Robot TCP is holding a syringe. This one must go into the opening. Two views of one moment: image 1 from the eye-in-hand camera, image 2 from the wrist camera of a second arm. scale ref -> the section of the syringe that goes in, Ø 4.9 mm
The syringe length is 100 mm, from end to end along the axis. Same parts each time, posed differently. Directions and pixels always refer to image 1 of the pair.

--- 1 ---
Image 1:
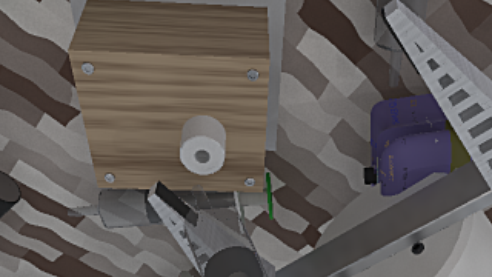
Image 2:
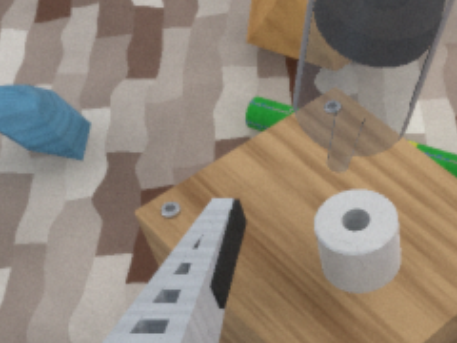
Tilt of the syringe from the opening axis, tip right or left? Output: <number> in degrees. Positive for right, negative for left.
-17

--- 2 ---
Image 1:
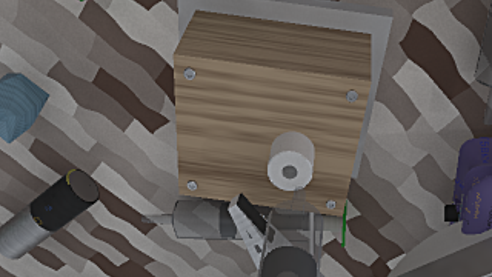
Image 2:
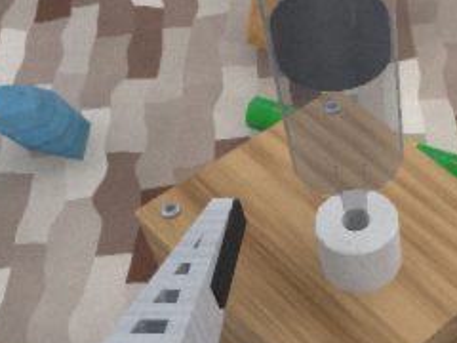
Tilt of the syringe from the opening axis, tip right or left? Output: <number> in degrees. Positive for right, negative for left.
0

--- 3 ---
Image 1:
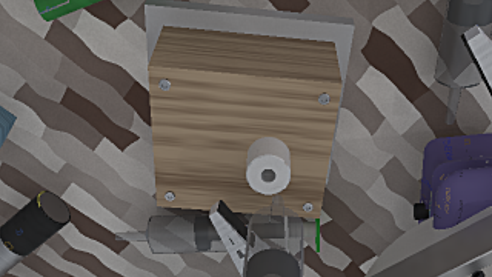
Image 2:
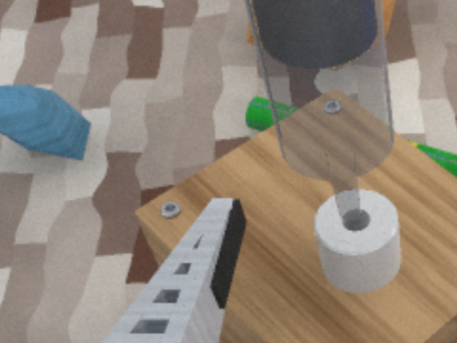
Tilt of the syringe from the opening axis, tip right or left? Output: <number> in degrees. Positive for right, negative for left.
2

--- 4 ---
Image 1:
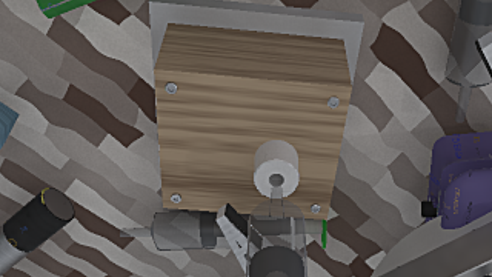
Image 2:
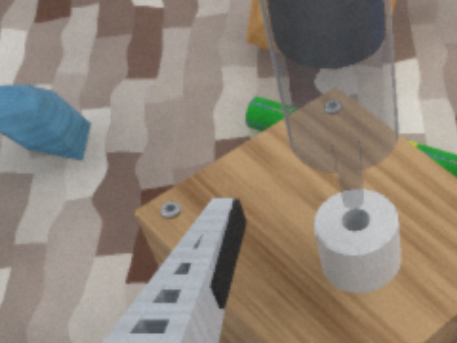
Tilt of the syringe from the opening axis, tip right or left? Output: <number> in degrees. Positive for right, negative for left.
0
